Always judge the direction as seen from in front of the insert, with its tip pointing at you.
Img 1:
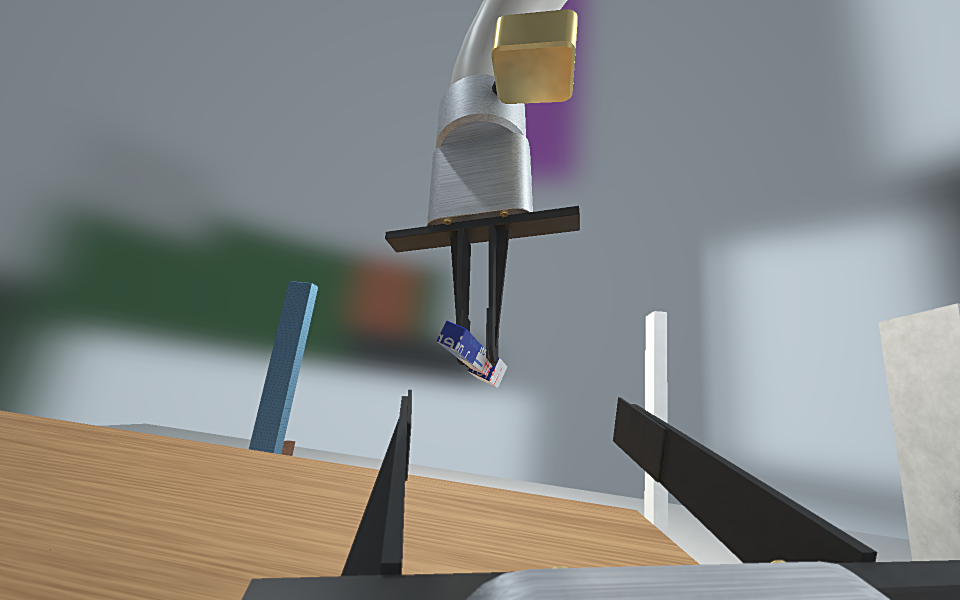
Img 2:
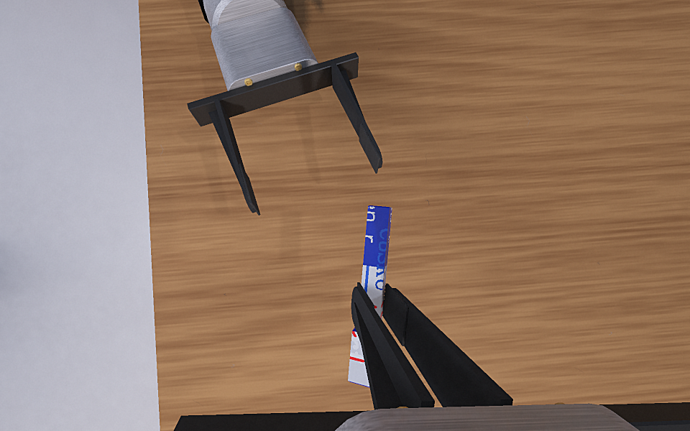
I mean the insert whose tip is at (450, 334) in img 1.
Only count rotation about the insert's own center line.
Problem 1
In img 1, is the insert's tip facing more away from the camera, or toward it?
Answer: Toward

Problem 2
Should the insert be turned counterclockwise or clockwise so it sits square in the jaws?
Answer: Counterclockwise
